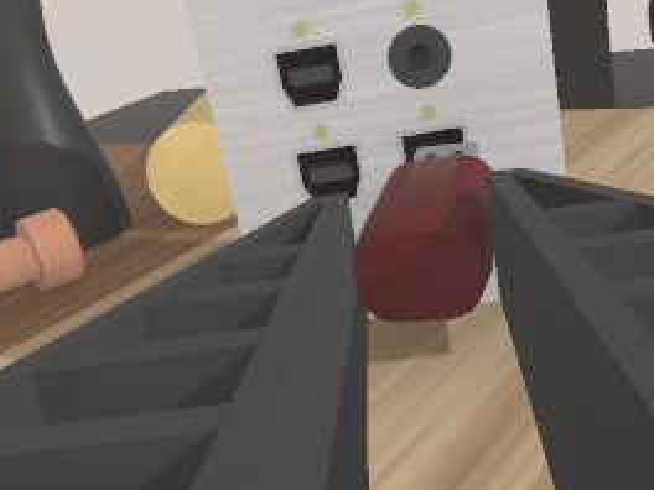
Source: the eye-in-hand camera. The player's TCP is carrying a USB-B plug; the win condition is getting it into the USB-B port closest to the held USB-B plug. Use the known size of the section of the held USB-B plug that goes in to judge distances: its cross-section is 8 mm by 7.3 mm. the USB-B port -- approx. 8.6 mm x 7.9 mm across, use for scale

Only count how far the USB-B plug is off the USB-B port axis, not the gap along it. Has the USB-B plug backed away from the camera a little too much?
Yes
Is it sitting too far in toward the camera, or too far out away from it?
Too far out away from it
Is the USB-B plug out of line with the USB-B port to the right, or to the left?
right
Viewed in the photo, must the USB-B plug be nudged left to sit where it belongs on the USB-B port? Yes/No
Yes
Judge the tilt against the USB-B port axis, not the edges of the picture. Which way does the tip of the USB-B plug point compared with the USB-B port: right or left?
Right
